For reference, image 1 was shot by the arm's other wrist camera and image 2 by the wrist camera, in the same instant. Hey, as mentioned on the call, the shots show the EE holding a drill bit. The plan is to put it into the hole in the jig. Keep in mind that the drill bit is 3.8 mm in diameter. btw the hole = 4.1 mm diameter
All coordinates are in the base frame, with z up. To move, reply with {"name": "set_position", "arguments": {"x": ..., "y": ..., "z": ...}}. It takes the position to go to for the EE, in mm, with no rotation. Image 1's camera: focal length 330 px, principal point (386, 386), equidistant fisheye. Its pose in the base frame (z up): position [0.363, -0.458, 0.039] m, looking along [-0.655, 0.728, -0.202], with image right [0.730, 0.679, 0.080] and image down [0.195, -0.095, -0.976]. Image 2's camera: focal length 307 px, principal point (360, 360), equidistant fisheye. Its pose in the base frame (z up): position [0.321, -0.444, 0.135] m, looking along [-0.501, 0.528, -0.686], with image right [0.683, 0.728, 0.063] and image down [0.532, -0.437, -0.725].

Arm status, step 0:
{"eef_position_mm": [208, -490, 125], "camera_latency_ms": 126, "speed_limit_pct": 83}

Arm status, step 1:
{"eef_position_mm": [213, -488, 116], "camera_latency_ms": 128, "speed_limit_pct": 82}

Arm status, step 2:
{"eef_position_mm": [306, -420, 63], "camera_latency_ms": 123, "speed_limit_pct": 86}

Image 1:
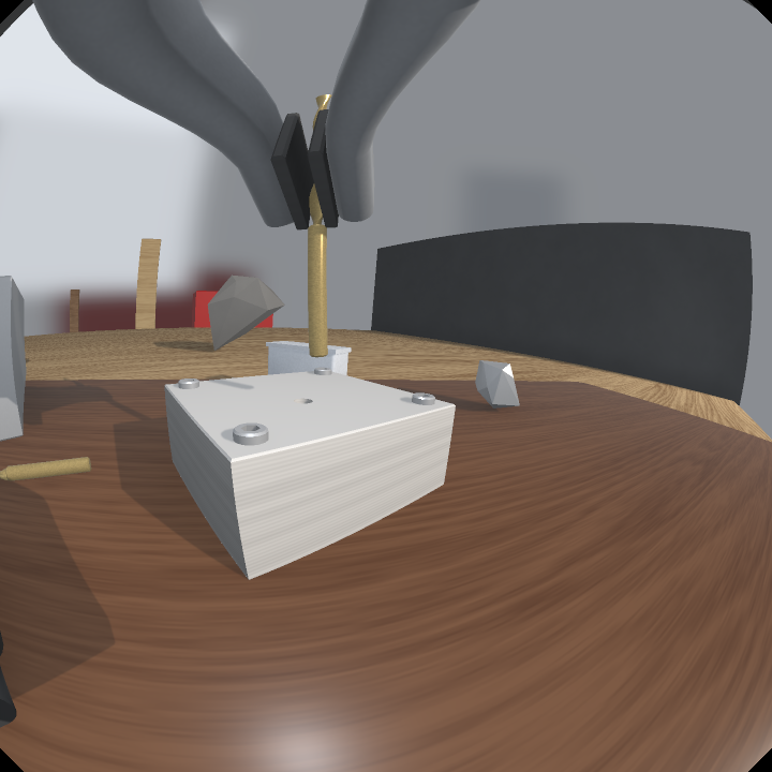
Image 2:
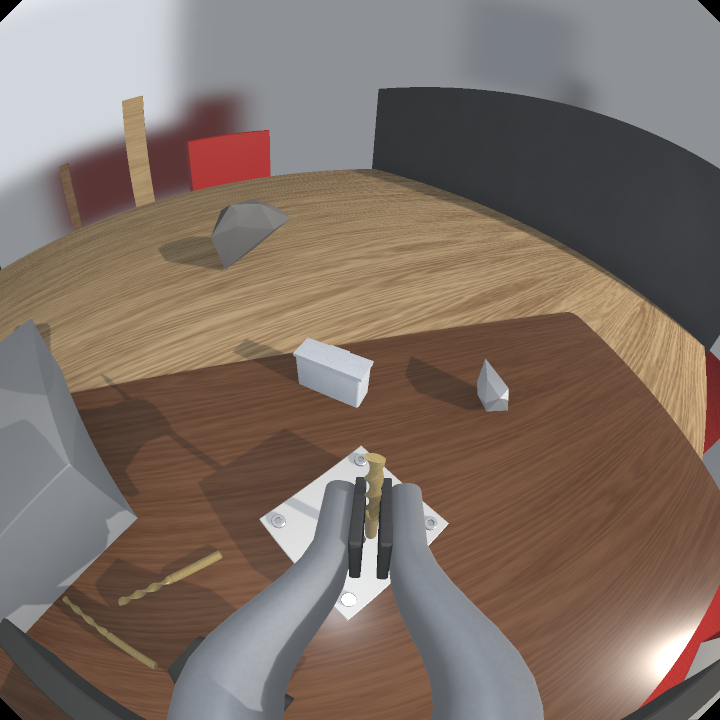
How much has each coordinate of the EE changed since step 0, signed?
[98, 70, -62]

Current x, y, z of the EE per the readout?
[306, -420, 63]

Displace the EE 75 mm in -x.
{"name": "set_position", "arguments": {"x": 231, "y": -420, "z": 63}}
